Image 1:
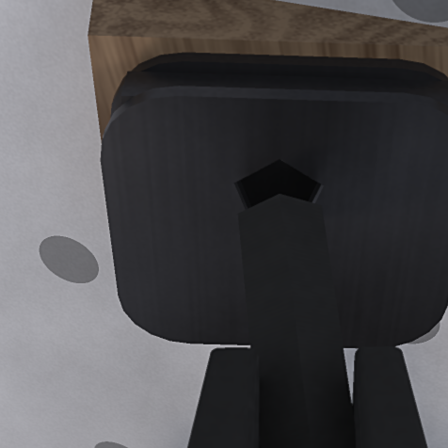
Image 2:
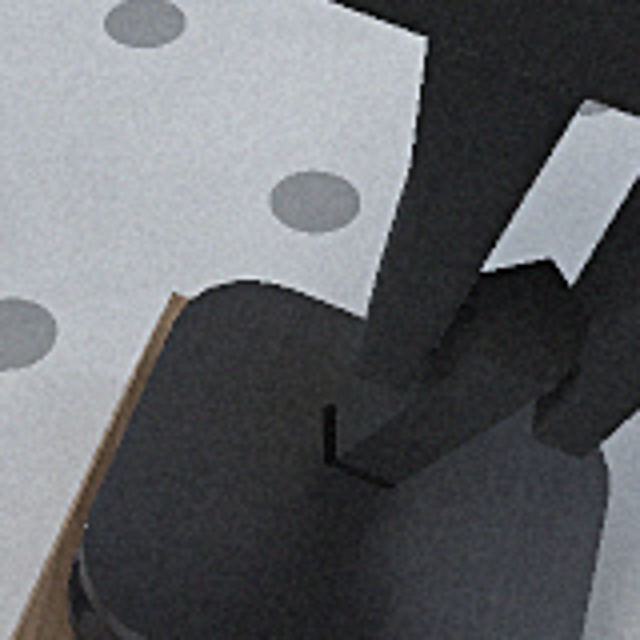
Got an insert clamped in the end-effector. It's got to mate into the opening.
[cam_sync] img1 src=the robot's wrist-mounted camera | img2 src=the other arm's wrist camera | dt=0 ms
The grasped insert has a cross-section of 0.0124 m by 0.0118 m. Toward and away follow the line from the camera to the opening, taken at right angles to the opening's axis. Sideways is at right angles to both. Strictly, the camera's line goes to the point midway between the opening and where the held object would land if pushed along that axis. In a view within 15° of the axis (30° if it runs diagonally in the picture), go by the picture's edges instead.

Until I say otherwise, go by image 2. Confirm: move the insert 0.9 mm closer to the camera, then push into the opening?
No. That move goes the wrong way. Tilt the insert's rear end 10 degrees left and 17 degrees farther from the camera, pivoting on its tip. Twist it 3 degrees clockwise, as seen from its rear end. Shift the insert 0.9 mm farther from the camera. Then guide it straight in.
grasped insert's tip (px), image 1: (279, 216)
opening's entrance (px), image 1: (278, 195)
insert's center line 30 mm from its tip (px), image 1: (304, 413)
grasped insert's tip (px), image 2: (380, 430)
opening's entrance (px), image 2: (370, 441)
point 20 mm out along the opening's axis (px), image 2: (427, 336)
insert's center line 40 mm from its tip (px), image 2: (529, 321)
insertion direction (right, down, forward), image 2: [-0.26, 0.55, 0.80]
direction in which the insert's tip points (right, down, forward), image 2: [-0.28, 0.23, 0.93]
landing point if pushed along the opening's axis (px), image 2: (370, 448)
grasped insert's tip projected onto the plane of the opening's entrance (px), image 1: (280, 200)
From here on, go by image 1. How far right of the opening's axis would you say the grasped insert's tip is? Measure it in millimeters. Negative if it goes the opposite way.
0.3
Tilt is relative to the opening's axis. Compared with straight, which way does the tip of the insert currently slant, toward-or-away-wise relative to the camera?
Toward the camera
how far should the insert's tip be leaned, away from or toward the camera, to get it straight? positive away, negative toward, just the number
+19°
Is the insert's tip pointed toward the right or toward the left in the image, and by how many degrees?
Toward the left, 7°
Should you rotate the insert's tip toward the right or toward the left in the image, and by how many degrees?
Toward the right, 7°
